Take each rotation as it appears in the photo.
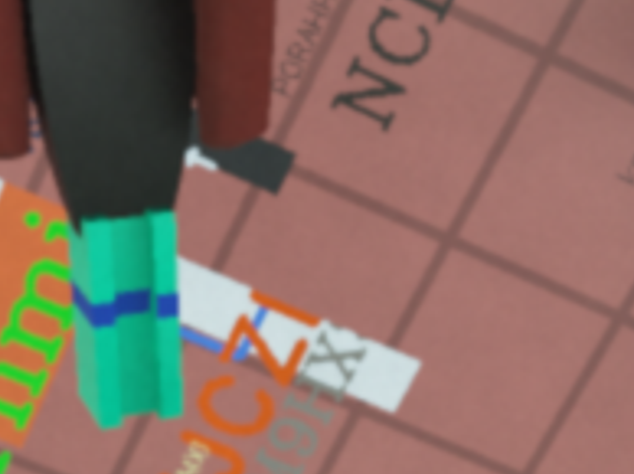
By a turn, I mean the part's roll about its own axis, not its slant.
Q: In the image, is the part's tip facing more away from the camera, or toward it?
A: away
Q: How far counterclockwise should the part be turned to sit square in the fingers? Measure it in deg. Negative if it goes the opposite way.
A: -14
